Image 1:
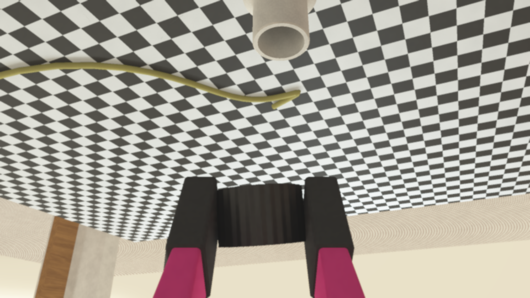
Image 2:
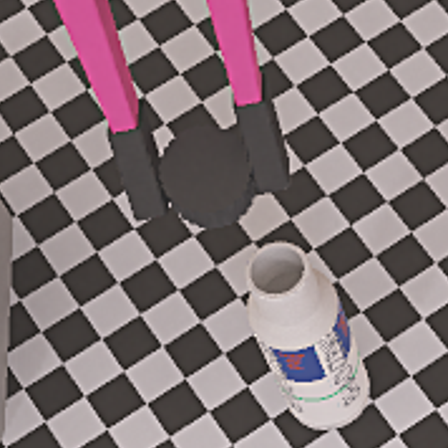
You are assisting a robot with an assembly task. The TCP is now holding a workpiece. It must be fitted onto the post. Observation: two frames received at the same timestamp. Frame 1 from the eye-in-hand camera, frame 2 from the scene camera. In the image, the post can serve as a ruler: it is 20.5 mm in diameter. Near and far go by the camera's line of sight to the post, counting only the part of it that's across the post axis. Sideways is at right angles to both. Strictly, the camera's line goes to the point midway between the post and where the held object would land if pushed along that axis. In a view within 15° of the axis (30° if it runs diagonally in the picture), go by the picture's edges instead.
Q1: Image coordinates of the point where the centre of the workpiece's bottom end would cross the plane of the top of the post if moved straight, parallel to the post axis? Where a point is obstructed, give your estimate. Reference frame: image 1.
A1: (259, 44)
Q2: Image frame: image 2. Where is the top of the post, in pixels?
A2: (277, 270)
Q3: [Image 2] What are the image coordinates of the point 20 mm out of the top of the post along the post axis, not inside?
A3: (263, 238)
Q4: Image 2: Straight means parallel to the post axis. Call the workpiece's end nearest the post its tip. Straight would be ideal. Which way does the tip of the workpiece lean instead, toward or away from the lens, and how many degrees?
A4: Away from the lens, 16°
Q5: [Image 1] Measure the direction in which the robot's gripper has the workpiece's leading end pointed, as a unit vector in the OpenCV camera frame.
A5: [-0.07, -0.98, 0.20]
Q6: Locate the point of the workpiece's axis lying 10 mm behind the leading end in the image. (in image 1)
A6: (261, 222)
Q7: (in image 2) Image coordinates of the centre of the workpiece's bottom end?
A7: (212, 185)
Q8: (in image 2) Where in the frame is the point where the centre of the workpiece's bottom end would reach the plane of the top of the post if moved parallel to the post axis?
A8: (253, 277)
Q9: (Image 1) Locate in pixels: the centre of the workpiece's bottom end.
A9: (259, 188)
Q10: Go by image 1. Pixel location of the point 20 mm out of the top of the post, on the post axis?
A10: (282, 89)
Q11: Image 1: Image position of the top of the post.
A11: (281, 43)
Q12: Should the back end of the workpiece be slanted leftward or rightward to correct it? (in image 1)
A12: It should be slanted leftward.
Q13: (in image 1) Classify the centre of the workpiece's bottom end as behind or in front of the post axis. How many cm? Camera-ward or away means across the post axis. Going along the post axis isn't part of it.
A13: 0.06 cm behind
